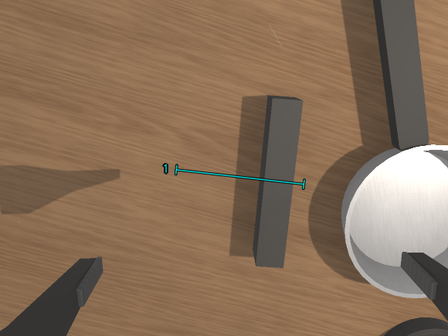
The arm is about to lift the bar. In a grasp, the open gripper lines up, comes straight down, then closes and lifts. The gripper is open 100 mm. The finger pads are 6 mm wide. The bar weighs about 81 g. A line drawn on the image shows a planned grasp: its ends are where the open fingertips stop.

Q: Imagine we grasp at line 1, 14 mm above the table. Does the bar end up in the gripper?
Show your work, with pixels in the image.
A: Open fingertips: [176, 169] and [303, 184]
Way in: clear.
The fingers overlap it by 17 mm from their tips.
Width at the pads: 21 mm
Once gripped, the pads press on it head-on.
Weight: about 81 g
Center of mass: [275, 181], 1 mm horizontally from the middle of where it's gripped
The pads can hold that.
Answer: Yes
